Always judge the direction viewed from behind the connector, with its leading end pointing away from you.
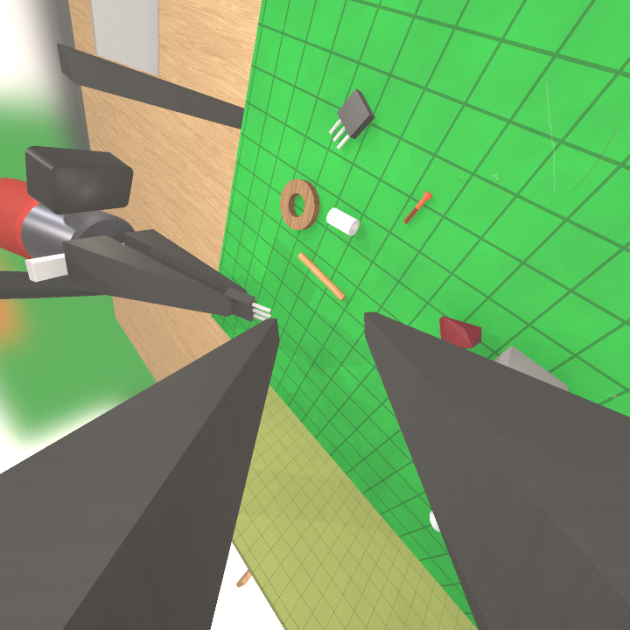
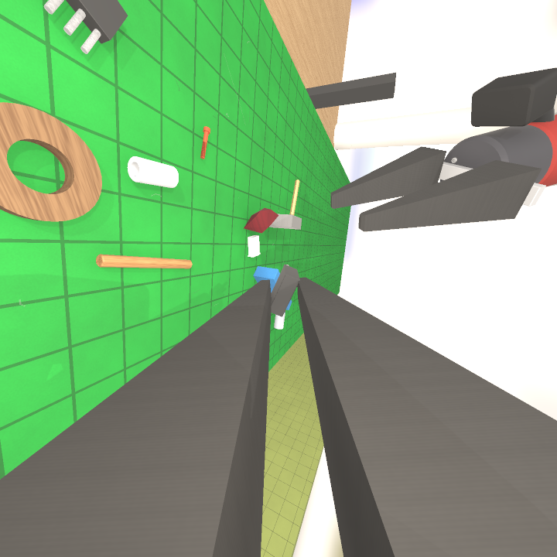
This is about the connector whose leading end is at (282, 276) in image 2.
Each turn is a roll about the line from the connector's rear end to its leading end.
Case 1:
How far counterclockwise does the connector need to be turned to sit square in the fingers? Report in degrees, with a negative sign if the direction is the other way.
27
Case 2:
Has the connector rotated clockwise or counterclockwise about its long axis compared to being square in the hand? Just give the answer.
Clockwise
